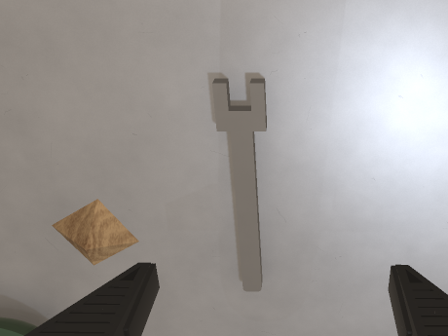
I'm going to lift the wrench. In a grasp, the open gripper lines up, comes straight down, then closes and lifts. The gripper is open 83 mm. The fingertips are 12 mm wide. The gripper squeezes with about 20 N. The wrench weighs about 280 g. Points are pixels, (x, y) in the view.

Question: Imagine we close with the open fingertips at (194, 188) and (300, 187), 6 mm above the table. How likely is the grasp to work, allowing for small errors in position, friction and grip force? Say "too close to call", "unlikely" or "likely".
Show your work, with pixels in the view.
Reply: Way in: clear.
The fingers overlap it by 4 mm from their tips.
Width at the pads: 15 mm
Once gripped, the pads press on it head-on.
Weight: about 280 g
Center of mass: (246, 186), 0 mm horizontally from the middle of where it's gripped
The pads can hold that.
Answer: likely
